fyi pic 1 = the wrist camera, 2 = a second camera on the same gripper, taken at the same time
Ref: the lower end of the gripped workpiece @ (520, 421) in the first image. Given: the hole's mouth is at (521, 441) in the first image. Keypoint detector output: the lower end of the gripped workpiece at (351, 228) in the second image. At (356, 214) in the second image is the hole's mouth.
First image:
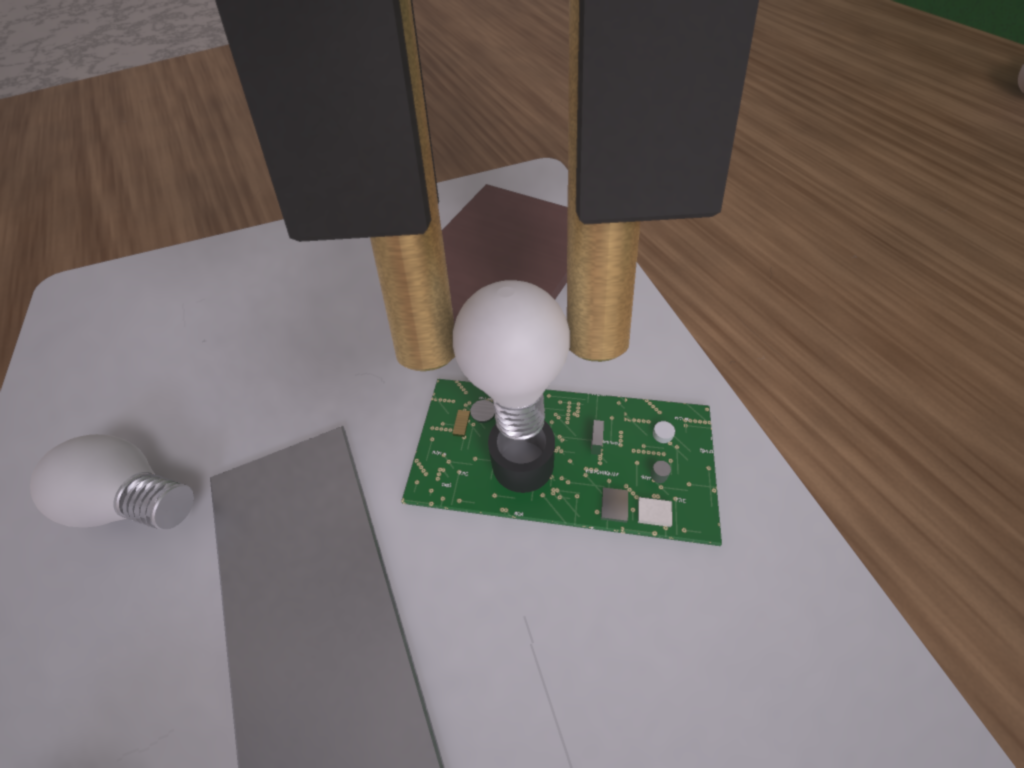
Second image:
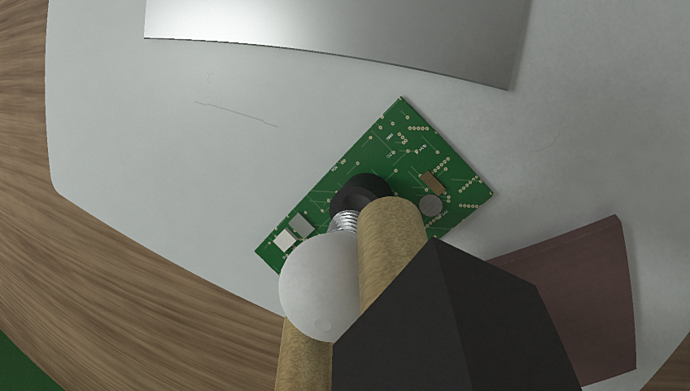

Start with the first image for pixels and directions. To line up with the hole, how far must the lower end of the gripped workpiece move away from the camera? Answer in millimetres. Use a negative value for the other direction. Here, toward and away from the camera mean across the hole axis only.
-0.9
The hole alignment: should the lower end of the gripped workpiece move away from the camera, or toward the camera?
Toward
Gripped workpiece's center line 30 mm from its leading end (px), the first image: (509, 326)
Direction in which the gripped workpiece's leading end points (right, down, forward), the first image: [0.09, 0.69, 0.71]
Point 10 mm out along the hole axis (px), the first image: (520, 421)
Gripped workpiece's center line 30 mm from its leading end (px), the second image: (330, 298)
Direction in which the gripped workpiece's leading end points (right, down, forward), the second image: [0.16, -0.42, 0.90]
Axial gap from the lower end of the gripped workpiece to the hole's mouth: 8.1 mm
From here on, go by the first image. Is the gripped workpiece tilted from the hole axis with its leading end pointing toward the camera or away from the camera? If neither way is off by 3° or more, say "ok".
Toward
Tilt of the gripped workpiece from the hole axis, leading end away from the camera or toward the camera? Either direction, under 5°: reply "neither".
Toward
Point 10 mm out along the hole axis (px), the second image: (346, 228)
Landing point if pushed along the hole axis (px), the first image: (521, 437)
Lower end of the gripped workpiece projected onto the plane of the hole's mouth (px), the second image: (359, 216)
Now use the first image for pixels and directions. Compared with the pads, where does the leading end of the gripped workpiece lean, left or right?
Right
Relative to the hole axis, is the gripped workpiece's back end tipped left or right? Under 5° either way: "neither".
neither
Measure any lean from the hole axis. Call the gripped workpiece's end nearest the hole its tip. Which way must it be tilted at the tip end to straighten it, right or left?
left
